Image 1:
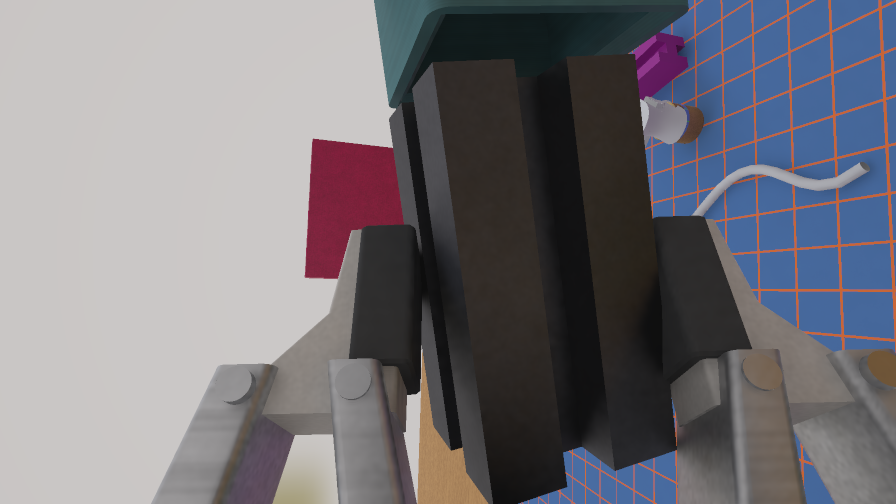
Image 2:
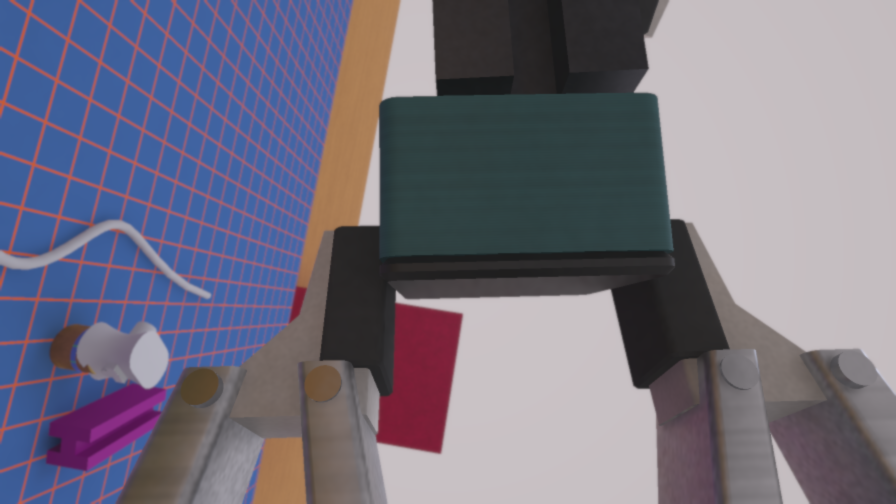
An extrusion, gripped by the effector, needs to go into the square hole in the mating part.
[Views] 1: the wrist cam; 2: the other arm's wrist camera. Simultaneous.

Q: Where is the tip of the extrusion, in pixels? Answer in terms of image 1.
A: (496, 90)

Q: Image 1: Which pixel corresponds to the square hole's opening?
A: (516, 66)

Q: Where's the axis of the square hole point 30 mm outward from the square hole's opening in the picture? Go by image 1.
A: (541, 246)

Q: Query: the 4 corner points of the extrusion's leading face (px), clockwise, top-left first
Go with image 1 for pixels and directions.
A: (432, 62), (635, 53), (535, 107), (388, 118)

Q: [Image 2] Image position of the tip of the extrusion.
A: (527, 125)

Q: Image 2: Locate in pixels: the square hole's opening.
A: (503, 148)

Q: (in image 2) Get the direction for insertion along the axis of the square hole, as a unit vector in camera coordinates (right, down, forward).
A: [0.03, 0.99, -0.16]

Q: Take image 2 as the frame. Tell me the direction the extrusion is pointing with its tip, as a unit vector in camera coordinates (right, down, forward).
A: [0.04, 0.97, -0.23]

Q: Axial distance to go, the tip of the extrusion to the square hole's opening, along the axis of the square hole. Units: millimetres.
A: 3.9 mm

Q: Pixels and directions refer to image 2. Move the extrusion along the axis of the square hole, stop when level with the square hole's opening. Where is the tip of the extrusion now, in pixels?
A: (528, 147)

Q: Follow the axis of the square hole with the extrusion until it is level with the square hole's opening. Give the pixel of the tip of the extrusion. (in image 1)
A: (492, 66)

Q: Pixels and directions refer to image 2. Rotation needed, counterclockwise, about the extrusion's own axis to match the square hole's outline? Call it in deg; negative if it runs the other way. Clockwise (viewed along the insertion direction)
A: 2

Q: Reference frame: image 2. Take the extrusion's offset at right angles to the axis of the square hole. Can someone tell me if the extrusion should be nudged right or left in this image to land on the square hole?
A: It should be nudged left.

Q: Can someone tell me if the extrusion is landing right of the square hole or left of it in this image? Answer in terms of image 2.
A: It's landing right of it.

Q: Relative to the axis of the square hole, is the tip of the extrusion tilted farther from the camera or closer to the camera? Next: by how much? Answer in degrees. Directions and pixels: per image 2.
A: 4 degrees closer

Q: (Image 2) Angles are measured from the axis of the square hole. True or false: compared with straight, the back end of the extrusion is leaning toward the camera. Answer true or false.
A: false

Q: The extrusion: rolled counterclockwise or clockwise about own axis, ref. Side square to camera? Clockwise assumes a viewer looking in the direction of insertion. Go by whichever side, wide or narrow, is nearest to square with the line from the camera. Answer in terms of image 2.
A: Counterclockwise

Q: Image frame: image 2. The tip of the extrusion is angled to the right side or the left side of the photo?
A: It is angled to the right side.

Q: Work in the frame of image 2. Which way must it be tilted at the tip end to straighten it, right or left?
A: left

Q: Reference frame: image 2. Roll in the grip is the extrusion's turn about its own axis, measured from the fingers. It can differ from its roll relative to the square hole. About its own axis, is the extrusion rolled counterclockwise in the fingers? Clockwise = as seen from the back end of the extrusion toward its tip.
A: No

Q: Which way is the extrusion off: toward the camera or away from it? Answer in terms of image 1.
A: Toward the camera, 2.1 mm.

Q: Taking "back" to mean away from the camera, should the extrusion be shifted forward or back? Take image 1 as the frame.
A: back
